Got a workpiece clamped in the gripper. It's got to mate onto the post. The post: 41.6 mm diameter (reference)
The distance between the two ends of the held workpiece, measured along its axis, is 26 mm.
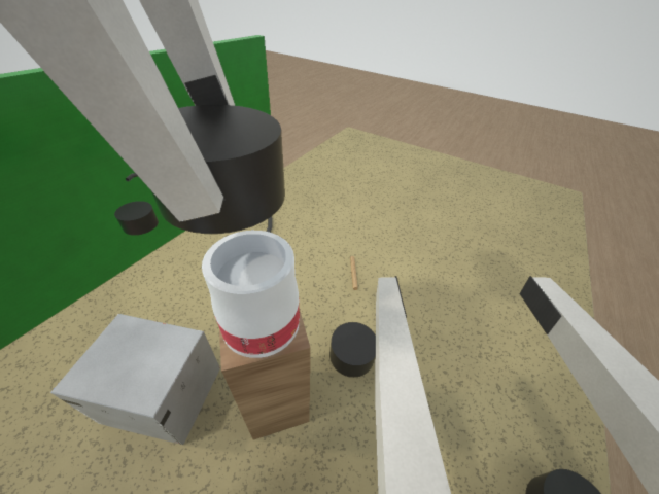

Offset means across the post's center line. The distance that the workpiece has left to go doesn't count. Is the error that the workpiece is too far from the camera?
Yes

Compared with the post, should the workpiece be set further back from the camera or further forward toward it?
Further forward

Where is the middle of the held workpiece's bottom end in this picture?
[224, 196]

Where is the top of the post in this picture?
[249, 257]

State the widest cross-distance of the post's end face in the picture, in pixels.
90

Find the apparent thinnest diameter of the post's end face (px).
60

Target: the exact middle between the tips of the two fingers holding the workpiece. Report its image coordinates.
[219, 167]

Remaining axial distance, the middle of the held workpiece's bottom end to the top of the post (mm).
33.2 mm

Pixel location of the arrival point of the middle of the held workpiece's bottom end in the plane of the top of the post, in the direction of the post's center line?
[238, 257]

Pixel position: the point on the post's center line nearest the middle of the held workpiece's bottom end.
[237, 196]

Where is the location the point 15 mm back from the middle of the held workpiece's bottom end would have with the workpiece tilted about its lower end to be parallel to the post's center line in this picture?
[216, 159]
